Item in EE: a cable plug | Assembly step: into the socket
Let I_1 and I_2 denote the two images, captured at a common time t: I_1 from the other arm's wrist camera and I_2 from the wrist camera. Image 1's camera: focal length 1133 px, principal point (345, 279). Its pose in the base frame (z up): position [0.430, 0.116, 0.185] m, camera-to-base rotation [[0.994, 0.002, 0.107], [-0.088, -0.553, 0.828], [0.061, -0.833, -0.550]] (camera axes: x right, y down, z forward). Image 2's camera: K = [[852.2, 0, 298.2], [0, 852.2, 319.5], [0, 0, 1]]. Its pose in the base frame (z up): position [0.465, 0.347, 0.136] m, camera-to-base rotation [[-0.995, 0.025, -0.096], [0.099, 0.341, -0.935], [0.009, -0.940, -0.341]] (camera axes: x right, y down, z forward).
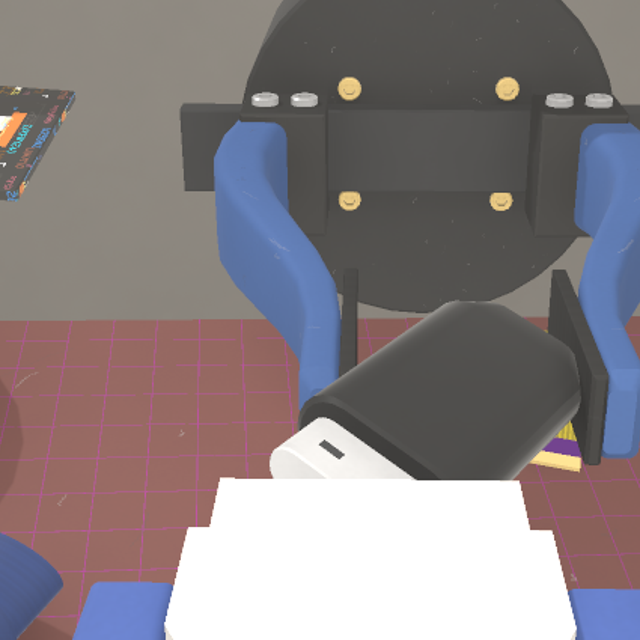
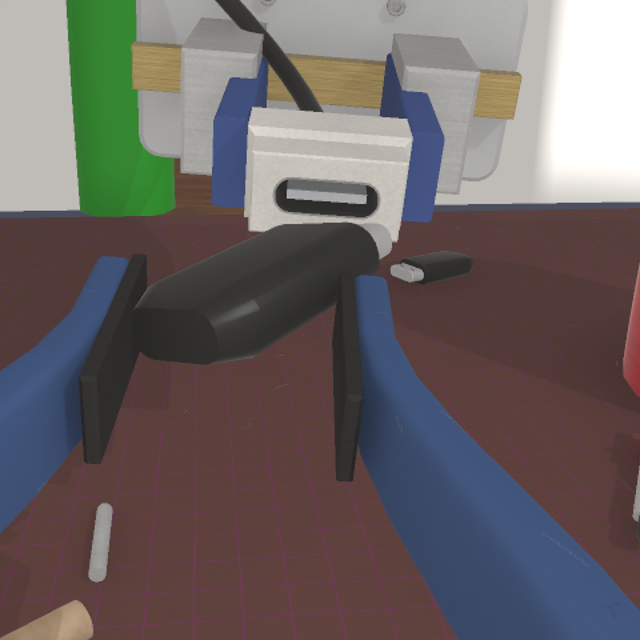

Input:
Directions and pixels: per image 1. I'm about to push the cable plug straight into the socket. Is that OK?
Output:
No. Tilt the cable plug's back end 34 degrees left, pivoting on its leading end. Turn it 19 degrees clockwise, as seen from its back end. Move the cable plug 4 mm right and 3 mm to the near side. Then guide it straight in.
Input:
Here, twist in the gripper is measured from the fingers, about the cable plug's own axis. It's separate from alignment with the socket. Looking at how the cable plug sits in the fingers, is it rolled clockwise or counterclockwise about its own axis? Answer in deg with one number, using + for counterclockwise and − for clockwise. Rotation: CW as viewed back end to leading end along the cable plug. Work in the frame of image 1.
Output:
18
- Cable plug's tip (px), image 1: (334, 506)
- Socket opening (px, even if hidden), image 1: (368, 545)
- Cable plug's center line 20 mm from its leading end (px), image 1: (430, 424)
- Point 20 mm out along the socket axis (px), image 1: (368, 437)
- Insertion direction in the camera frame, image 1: [-0.02, 0.40, -0.92]
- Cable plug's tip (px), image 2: (346, 240)
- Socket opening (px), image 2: (326, 198)
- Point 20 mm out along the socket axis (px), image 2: (327, 244)
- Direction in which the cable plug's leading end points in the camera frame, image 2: [0.57, -0.36, 0.74]
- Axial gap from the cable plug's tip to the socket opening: 11 mm
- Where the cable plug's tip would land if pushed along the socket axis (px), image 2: (345, 215)
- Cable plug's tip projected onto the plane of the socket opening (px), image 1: (330, 571)
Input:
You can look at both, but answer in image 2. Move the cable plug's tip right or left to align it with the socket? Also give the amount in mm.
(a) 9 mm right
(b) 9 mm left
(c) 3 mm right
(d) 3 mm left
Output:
d
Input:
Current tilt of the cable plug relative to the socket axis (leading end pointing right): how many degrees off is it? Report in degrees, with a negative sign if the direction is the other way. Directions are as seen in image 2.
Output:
33
